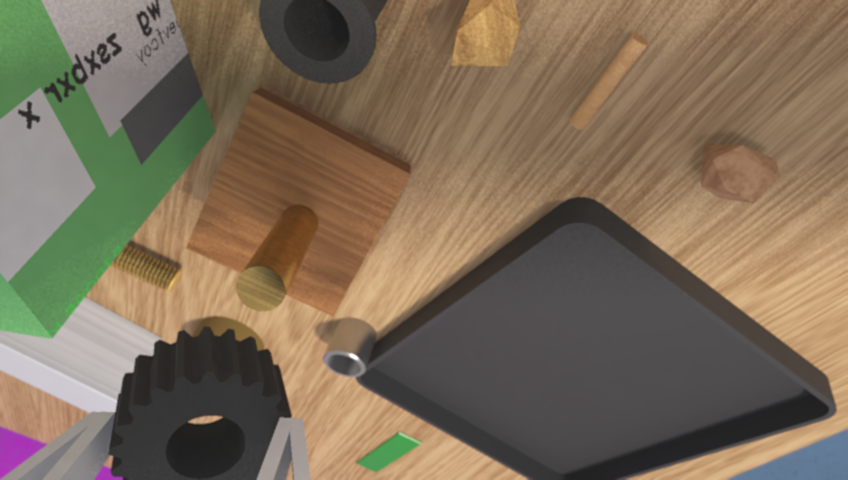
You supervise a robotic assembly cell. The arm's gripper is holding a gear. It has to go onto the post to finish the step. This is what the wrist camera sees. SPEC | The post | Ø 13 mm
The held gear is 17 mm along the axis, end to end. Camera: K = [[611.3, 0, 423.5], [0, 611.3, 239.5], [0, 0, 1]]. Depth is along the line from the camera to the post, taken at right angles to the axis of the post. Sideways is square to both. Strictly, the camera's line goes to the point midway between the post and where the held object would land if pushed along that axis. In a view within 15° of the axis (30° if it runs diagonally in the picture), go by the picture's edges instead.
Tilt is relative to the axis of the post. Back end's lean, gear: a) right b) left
a
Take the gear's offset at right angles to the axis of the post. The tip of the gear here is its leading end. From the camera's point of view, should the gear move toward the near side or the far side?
Toward the near side.
